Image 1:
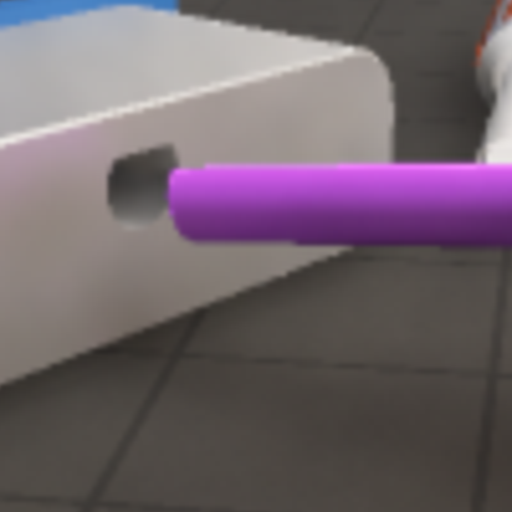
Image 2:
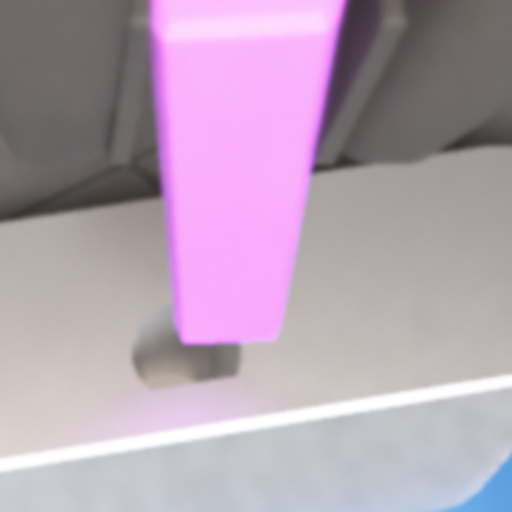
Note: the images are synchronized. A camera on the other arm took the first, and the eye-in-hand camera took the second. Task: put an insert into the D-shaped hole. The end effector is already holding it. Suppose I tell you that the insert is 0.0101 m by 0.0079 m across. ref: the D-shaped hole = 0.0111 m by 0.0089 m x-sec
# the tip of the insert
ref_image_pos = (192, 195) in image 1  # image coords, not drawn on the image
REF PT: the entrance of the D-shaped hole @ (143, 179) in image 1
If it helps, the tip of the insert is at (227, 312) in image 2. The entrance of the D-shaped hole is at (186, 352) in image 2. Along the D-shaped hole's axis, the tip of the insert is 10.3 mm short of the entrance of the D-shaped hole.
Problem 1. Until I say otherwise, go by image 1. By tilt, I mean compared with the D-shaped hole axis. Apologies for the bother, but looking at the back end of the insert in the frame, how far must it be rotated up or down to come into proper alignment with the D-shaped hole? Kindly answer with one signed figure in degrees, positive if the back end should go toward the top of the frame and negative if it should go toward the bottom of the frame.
-12°

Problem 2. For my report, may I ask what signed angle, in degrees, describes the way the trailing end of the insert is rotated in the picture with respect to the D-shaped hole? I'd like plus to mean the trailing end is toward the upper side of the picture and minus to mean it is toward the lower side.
+12°

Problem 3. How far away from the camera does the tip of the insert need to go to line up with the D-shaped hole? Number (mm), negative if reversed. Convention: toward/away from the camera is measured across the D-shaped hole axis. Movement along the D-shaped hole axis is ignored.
2.9

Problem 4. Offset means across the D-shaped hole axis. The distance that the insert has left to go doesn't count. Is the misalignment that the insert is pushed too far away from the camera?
No

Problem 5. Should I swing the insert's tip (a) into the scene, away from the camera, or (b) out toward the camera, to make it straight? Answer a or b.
a

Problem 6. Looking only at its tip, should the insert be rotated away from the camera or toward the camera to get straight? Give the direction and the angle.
Away from the camera, 4°

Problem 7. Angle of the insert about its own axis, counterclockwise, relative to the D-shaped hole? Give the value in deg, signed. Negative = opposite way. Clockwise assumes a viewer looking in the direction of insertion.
-10

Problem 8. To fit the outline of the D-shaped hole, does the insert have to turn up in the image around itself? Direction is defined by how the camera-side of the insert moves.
No
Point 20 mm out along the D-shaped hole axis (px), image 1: (276, 217)
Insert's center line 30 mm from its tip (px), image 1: (435, 195)
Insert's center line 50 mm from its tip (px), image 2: (237, 111)
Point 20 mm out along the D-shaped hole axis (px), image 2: (208, 259)
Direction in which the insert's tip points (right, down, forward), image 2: [0.12, 0.10, 0.99]
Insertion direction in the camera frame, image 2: [0.00, 0.29, 0.96]
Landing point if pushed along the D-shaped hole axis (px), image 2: (214, 357)
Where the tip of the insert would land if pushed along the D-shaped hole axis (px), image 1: (125, 176)
